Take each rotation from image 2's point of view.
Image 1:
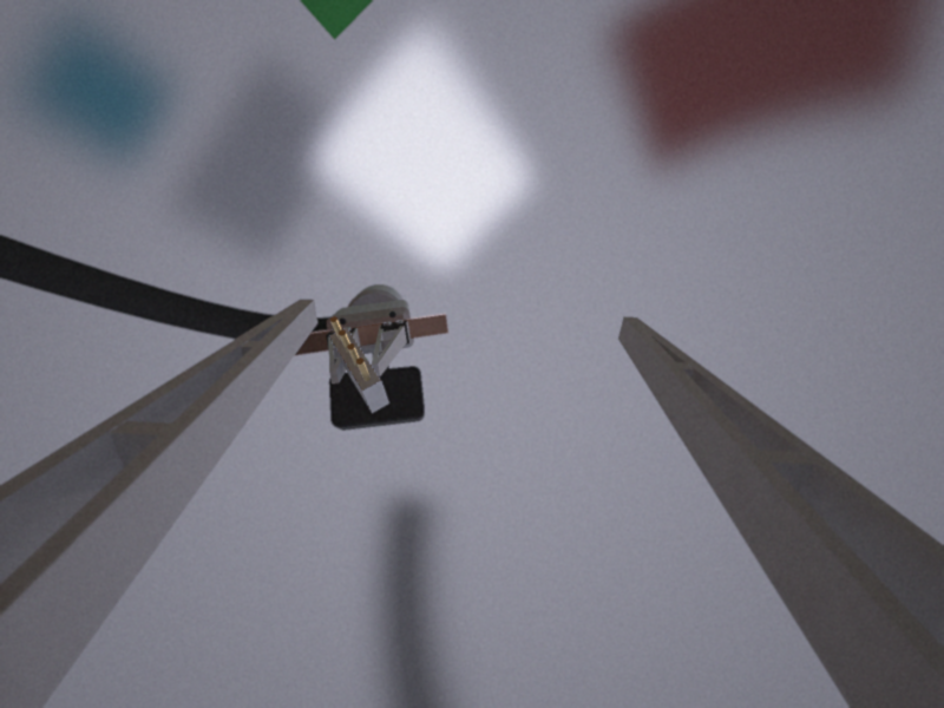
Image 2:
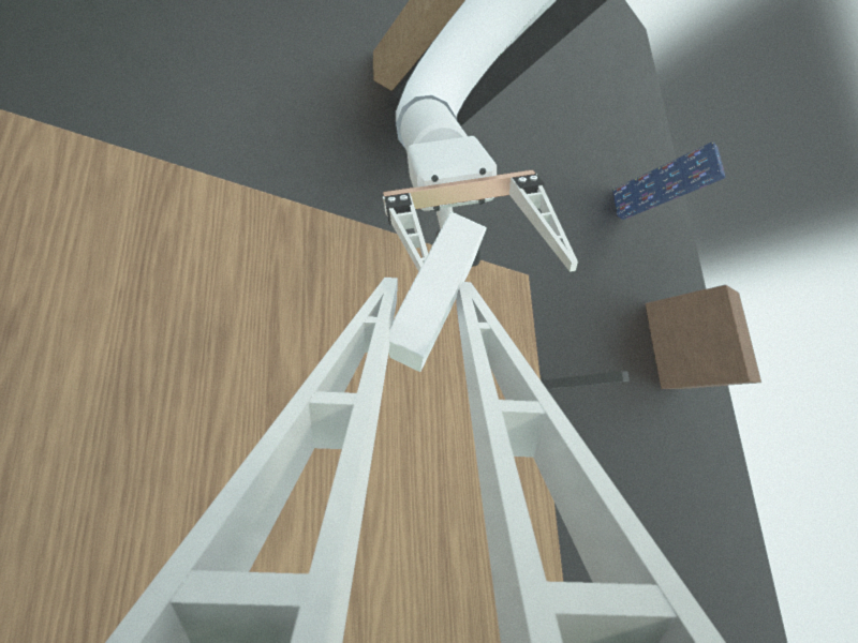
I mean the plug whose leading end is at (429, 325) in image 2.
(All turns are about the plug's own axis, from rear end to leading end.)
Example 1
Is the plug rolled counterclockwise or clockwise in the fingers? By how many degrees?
Clockwise, 23°
